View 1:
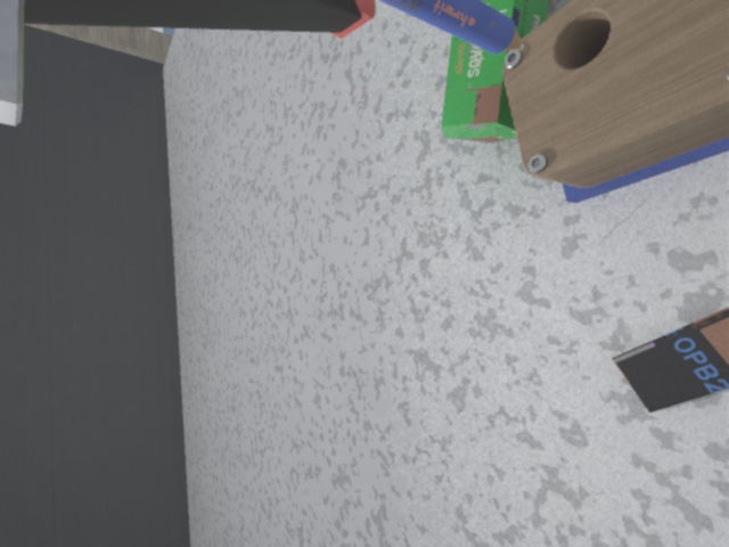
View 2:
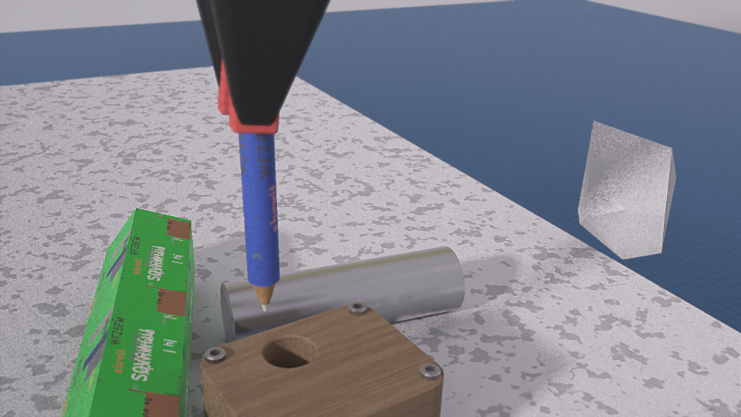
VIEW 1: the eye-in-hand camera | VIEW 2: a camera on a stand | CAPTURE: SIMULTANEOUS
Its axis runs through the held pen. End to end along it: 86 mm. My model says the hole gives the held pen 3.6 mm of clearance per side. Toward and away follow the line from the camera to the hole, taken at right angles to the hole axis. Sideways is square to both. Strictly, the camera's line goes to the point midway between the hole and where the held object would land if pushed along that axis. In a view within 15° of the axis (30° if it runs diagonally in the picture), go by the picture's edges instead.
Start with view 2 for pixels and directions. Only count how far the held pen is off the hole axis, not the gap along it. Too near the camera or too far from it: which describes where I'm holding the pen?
Too near the camera.

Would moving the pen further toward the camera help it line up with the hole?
No

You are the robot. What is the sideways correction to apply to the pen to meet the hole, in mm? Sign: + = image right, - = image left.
+7 mm

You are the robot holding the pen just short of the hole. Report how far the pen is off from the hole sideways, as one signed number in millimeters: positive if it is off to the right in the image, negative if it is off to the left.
-7 mm

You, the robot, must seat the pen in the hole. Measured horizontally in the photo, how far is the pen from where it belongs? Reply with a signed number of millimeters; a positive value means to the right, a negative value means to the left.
-7 mm

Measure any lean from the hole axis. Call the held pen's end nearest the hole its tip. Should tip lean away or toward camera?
toward

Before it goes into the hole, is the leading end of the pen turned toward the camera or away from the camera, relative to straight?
away

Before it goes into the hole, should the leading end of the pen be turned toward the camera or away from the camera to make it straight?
toward
